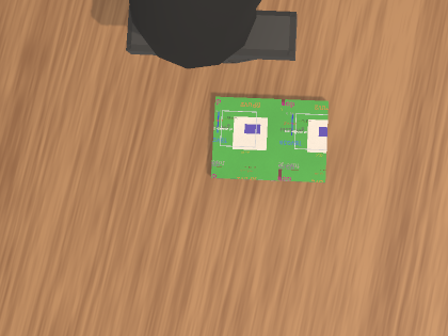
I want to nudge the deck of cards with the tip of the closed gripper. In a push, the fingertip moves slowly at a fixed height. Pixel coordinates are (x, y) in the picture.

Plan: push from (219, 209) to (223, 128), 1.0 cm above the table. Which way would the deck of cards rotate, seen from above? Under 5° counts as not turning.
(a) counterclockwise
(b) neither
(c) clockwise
c
